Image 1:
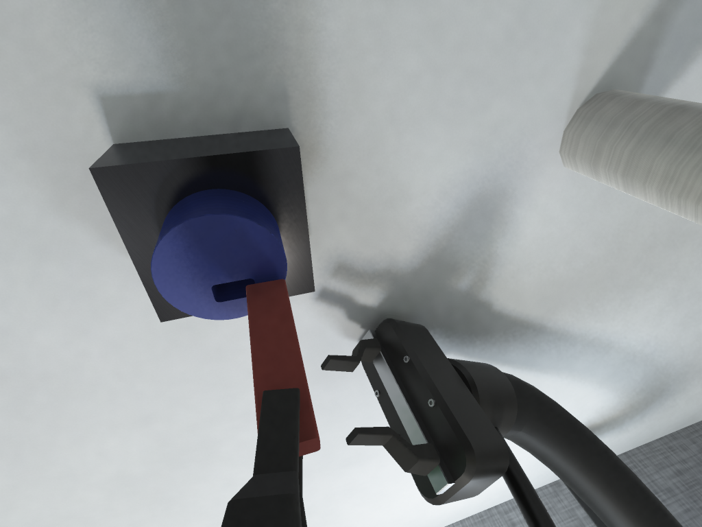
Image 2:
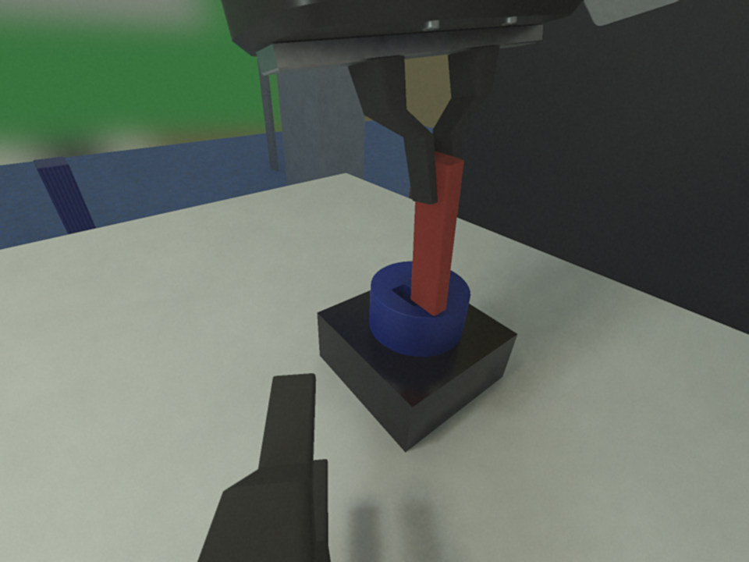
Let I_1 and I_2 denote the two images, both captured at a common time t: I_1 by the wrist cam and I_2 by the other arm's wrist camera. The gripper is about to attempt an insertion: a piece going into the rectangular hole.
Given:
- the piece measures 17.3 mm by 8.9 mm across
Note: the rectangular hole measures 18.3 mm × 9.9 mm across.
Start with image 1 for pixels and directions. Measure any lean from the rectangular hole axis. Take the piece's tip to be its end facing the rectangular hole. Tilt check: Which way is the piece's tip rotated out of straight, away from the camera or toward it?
The tip is rotated 5° toward the camera.
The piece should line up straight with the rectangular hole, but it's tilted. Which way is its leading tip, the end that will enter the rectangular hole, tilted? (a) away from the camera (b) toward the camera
b
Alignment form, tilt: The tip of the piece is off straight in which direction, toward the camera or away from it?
The tip is off straight by 5° toward the camera.
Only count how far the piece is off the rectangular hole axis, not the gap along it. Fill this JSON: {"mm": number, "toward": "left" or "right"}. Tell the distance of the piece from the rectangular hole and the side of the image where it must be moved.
{"mm": 13.7, "toward": "left"}
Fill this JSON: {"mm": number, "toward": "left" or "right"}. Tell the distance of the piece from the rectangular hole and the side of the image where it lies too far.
{"mm": 13.7, "toward": "right"}
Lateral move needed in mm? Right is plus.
-13.7 mm
